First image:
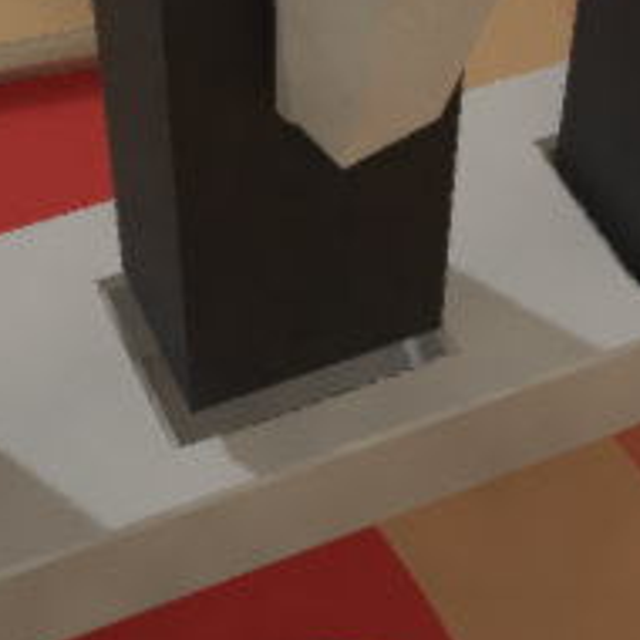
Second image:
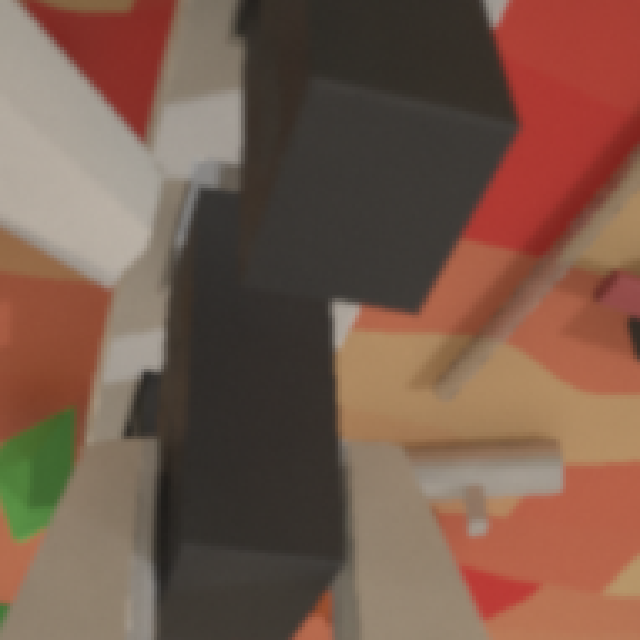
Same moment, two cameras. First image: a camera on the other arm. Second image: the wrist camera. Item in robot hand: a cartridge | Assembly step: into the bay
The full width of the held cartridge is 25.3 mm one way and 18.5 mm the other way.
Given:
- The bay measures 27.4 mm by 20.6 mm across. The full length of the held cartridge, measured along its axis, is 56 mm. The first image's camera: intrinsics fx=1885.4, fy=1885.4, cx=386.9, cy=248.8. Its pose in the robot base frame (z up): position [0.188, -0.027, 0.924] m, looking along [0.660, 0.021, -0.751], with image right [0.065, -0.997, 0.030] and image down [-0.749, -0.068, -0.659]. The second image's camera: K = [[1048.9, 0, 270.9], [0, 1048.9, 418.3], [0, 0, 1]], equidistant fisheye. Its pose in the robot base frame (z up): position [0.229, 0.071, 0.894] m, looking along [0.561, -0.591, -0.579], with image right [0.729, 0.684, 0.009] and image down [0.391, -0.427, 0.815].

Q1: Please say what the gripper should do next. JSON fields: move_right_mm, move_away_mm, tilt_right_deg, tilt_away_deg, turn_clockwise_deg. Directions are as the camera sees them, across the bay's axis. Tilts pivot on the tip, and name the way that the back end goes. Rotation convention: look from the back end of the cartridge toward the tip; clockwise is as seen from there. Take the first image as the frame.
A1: {"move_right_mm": -0.6, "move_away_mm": 0.4, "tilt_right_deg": 0, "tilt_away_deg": 0, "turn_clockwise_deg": 0}
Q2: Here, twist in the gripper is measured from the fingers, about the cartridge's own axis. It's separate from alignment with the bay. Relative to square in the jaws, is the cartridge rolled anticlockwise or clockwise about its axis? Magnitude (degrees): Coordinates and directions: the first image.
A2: 13 degrees clockwise
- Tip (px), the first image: (280, 302)
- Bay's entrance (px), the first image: (275, 316)
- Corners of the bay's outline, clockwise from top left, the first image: (105, 285), (359, 203), (448, 348), (180, 442)
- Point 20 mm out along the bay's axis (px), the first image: (271, 174)
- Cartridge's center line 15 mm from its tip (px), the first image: (279, 195)
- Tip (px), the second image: (242, 255)
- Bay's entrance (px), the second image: (247, 241)
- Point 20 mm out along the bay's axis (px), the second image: (246, 344)
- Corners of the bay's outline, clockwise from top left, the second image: (198, 162), (340, 188), (289, 311), (163, 290)
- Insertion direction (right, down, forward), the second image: [-0.01, -0.82, 0.58]
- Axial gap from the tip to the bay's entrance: 2.6 mm
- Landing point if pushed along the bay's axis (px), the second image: (243, 243)
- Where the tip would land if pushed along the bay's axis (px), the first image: (281, 319)
